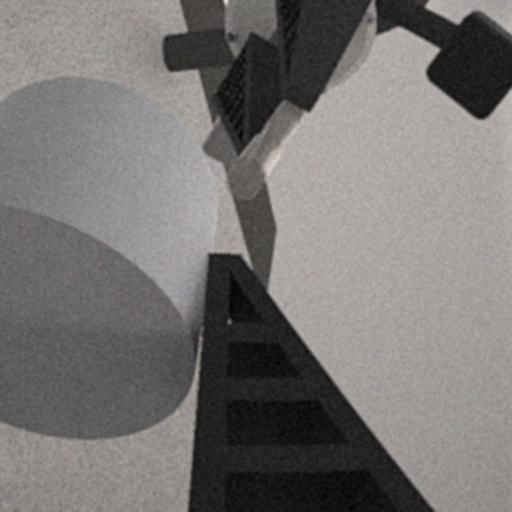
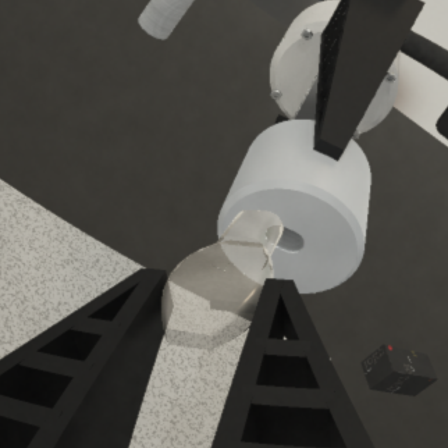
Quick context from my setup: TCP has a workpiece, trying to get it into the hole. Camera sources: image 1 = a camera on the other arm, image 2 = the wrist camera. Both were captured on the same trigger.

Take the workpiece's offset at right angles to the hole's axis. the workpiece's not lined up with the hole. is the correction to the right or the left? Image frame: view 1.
to the left
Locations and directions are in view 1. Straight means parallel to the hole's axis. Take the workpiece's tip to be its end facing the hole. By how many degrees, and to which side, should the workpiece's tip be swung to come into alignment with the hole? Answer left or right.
16 degrees, right
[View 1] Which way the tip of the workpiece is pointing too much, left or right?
It points too much to the left.
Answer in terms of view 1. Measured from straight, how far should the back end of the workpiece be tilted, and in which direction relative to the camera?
5°, toward the camera
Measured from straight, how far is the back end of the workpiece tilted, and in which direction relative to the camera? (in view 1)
5°, away from the camera
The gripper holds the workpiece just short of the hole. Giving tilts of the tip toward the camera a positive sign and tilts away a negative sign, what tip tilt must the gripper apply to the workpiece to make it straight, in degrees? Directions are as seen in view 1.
-5°
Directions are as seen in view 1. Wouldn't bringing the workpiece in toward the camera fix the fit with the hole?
Yes
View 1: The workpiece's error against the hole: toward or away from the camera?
Away
